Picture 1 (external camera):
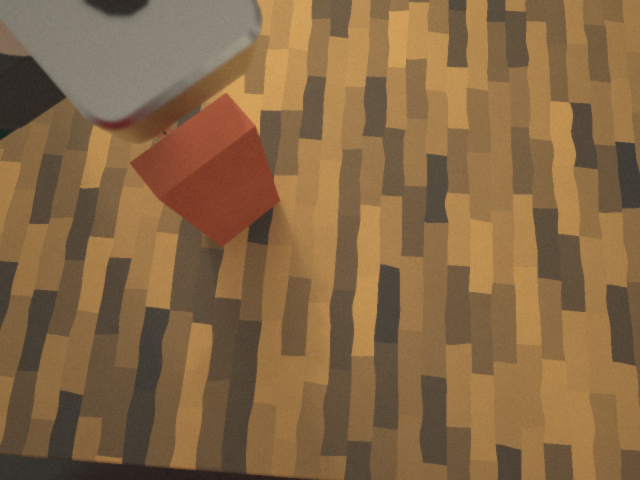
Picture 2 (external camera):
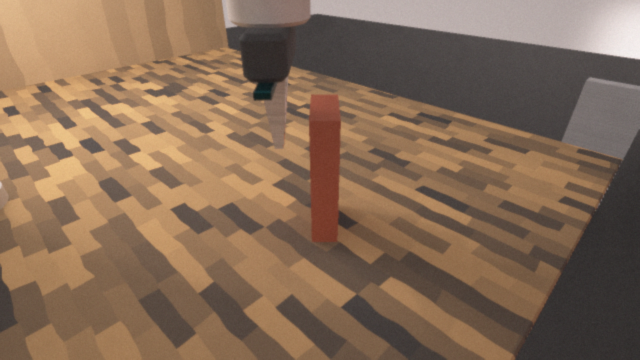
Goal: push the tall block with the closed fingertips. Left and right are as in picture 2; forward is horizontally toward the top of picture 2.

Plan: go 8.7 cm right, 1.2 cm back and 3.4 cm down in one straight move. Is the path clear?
No
